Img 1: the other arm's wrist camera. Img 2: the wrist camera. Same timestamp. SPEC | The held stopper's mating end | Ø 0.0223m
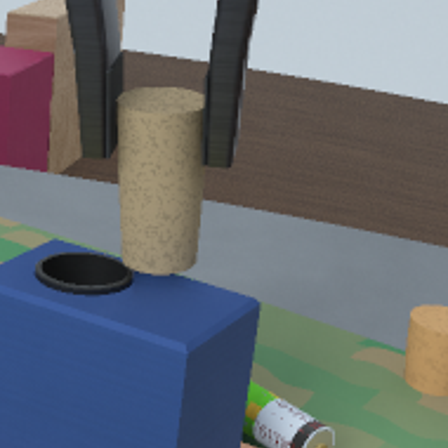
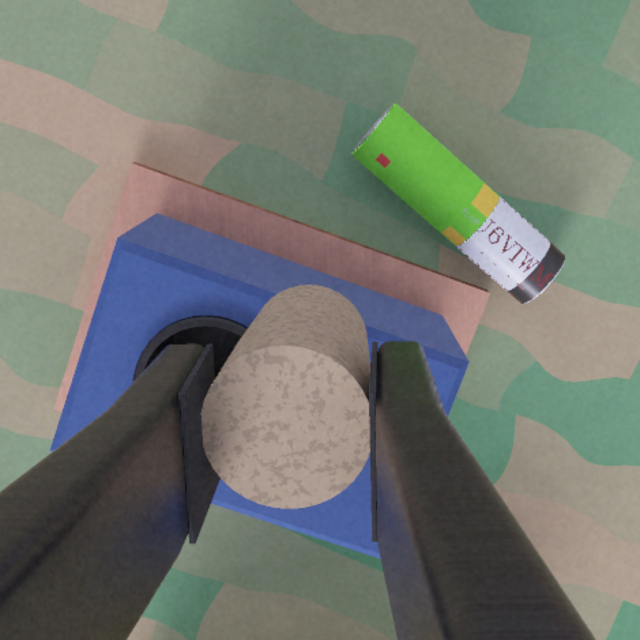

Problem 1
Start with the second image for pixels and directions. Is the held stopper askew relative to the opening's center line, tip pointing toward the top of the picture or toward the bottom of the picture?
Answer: up
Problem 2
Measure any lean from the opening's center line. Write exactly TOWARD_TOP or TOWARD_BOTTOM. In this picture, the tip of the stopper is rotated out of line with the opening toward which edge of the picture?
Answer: TOWARD_TOP
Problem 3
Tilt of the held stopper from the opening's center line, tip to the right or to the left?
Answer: right
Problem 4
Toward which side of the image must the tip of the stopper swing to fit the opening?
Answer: Left
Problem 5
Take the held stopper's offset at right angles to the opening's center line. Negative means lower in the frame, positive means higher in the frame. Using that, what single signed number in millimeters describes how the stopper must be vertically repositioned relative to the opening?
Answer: -9 mm
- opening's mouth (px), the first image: (84, 269)
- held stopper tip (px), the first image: (159, 258)
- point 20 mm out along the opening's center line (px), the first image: (89, 197)
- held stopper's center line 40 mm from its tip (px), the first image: (162, 117)
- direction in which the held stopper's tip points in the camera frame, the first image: [0.00, 0.84, 0.55]
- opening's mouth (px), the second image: (206, 389)
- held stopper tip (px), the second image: (309, 341)
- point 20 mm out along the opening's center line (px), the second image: (194, 420)
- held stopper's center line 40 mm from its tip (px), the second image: (289, 417)
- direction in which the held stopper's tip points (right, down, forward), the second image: [0.01, -0.29, 0.96]
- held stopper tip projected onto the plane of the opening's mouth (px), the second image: (310, 338)
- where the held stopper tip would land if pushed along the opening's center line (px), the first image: (158, 267)
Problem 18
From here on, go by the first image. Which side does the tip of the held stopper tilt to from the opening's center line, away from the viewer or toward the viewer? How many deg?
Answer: away, 3°
